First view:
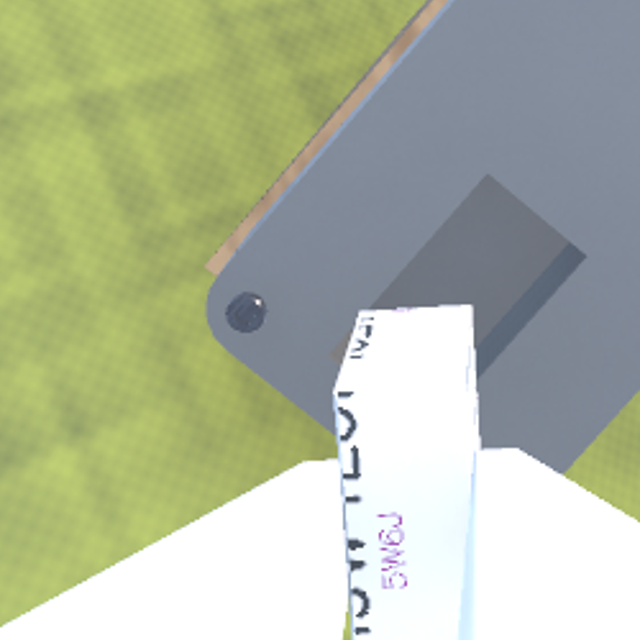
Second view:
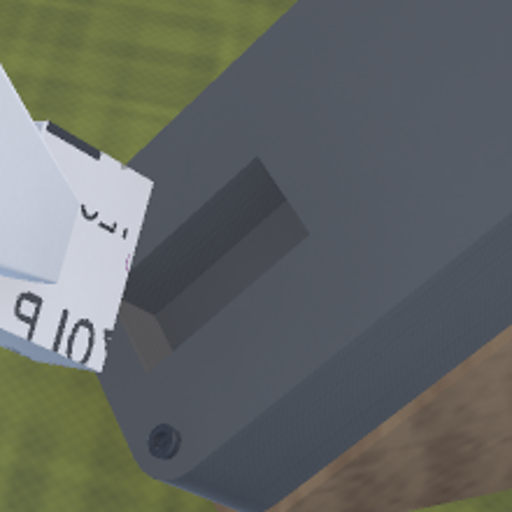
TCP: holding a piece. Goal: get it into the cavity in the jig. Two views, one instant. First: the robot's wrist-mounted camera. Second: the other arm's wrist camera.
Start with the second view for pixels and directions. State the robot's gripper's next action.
Twist the piece 44° clockwise, as seen from its rear end. Move the piece 8 mm toward the top of the picture. Then push it straight in.
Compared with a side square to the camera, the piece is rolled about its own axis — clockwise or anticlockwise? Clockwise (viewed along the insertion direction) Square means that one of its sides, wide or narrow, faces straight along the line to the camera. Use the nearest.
Anticlockwise
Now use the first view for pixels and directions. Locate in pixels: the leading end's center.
(423, 421)
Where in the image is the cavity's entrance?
(457, 306)
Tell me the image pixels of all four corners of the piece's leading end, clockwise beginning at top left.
(360, 310), (471, 303), (484, 529), (376, 536)
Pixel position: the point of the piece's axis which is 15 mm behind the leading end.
(413, 490)
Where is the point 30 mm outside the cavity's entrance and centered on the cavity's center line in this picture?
(446, 415)
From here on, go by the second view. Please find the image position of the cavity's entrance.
(202, 264)
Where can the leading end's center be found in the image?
(95, 273)
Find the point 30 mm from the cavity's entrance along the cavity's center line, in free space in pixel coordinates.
(58, 185)
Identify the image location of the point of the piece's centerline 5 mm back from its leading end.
(70, 260)
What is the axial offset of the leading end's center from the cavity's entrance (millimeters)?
16 mm
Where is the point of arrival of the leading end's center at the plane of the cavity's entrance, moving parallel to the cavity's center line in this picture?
(169, 310)
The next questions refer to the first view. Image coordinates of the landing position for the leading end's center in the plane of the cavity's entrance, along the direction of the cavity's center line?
(431, 363)
